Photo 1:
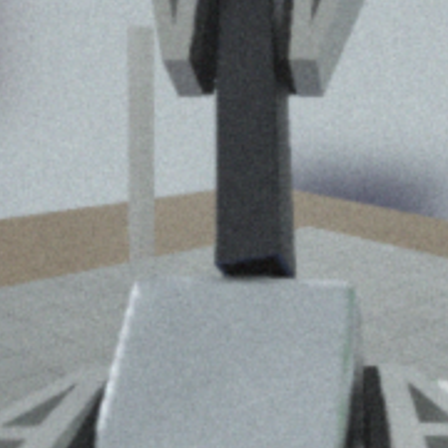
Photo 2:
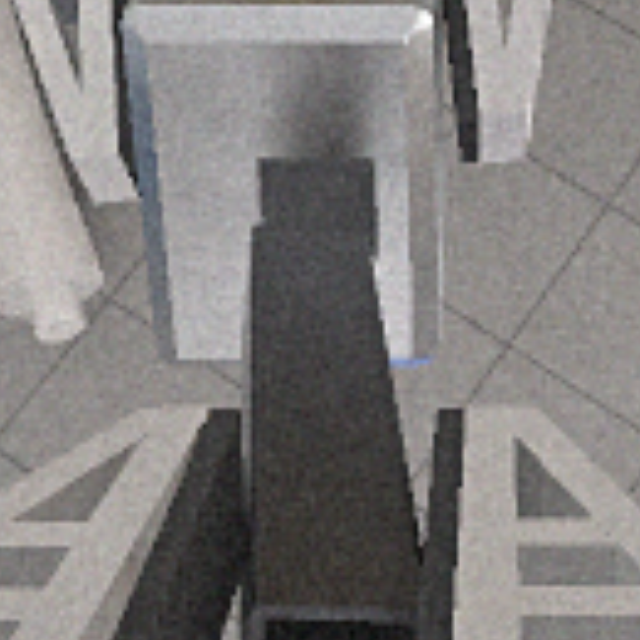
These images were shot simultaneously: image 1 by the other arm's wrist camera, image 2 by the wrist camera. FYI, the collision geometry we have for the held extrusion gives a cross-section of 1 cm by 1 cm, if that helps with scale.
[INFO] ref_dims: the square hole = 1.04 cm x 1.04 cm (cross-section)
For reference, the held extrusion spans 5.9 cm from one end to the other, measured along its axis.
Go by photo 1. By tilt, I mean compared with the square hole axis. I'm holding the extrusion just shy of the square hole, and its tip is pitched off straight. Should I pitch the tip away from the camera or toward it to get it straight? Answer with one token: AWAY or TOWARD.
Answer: TOWARD
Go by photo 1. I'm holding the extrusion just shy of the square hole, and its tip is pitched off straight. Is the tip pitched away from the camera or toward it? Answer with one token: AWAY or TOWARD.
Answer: AWAY
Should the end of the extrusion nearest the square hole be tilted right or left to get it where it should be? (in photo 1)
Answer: left
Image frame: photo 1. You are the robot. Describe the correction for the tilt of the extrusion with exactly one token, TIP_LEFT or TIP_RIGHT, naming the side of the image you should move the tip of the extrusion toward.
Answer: TIP_LEFT
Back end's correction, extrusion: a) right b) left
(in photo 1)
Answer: a
